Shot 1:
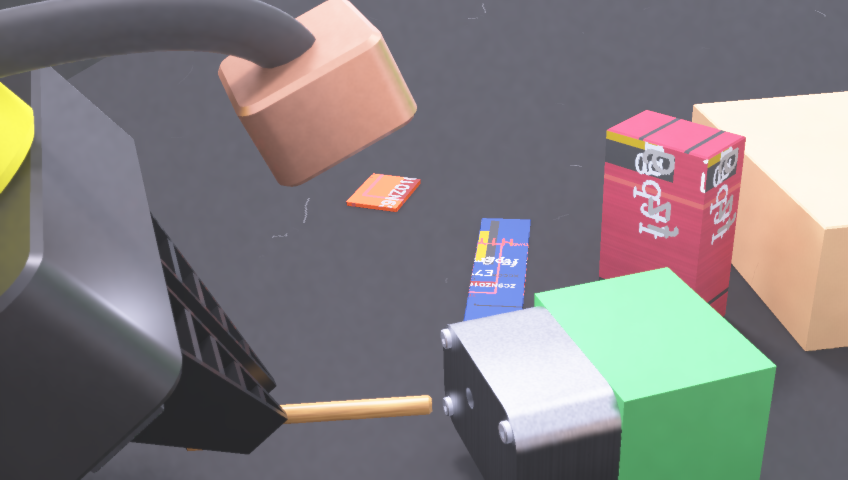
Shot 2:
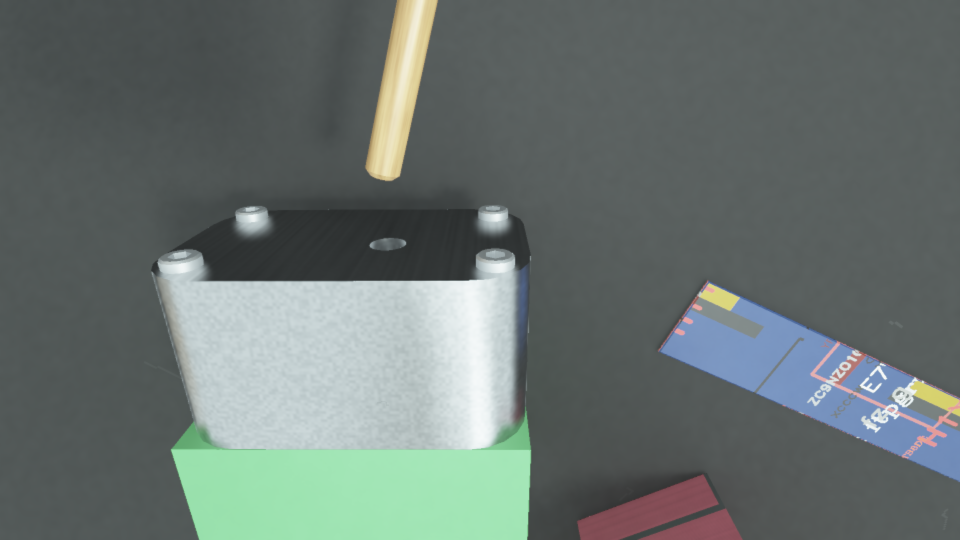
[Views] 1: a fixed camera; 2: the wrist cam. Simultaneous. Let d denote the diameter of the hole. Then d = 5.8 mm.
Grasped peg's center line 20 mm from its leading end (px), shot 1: (359, 409)
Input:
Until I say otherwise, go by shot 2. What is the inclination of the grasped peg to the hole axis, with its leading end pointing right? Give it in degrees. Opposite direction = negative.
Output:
-16
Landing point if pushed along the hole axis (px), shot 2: (387, 245)
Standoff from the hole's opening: 11.2 mm
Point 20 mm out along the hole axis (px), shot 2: (377, 116)
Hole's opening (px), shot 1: (469, 398)
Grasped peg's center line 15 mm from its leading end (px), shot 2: (402, 75)
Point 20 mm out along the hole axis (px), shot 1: (401, 413)
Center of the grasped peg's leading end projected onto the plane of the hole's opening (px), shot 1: (469, 396)
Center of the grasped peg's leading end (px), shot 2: (381, 176)
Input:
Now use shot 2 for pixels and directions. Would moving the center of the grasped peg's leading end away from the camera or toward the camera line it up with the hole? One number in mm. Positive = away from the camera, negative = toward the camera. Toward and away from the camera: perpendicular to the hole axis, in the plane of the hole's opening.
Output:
0.6
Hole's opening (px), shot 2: (388, 244)
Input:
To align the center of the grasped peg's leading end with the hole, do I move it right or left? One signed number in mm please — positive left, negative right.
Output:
-0.1
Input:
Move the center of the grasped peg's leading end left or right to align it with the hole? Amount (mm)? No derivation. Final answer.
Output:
0.1 mm right
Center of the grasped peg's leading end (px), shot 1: (431, 404)
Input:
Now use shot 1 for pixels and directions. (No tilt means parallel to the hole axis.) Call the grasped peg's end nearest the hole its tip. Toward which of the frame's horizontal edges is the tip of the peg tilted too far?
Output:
Toward the bottom edge
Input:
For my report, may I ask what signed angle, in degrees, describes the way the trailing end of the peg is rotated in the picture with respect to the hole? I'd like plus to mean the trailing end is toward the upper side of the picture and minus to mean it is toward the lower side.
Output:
+9°
